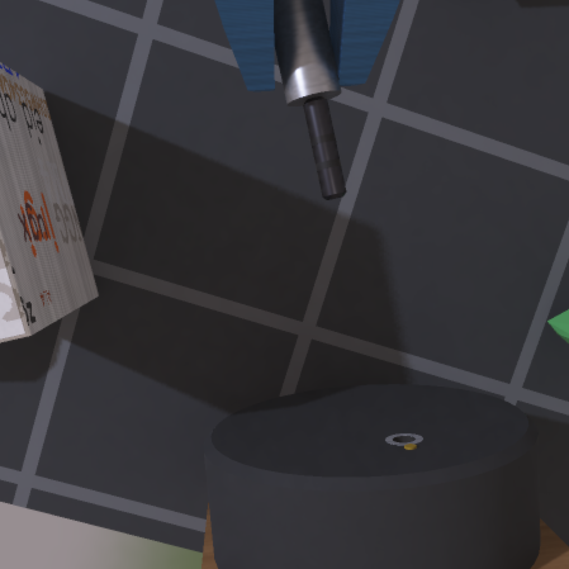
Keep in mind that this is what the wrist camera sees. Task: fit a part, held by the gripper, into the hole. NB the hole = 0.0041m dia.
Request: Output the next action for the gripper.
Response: Tilt the part's tail end 8 degrees to the right, pivoting on its tip. Move the part 0.0087 m to the right and 0.0204 m further from the camera. Then guide it straight in.
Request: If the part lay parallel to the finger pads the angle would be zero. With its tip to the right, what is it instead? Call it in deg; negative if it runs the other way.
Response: 8
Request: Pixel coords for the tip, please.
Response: [335, 198]
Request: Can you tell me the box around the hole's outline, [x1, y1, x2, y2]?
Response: [392, 435, 415, 443]
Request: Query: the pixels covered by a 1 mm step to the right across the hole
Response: 5.7
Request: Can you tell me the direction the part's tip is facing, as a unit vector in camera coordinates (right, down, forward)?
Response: [0.22, 0.97, 0.13]
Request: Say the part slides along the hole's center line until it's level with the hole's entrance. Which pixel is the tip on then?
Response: [353, 483]
